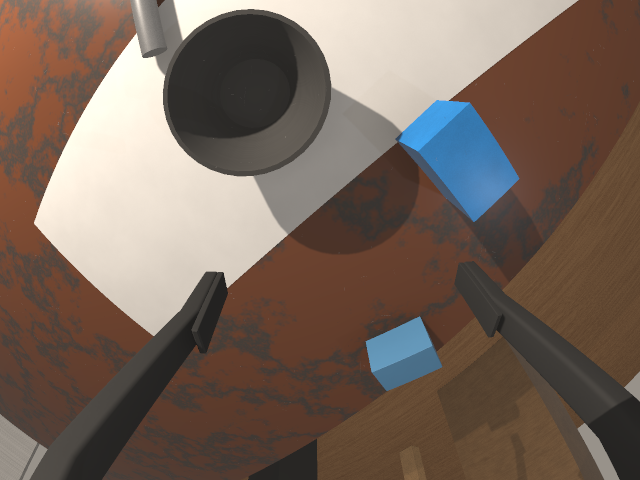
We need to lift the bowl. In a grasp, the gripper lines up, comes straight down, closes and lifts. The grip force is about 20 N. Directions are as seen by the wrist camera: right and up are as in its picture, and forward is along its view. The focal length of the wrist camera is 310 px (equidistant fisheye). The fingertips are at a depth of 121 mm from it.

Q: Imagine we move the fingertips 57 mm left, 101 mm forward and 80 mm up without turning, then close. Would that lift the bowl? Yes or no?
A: No

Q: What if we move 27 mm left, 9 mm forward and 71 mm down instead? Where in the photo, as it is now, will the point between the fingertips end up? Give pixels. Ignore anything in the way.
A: (284, 421)

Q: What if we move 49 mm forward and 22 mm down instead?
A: (337, 306)

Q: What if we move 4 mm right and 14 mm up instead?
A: (354, 243)

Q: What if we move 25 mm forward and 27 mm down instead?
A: (339, 327)
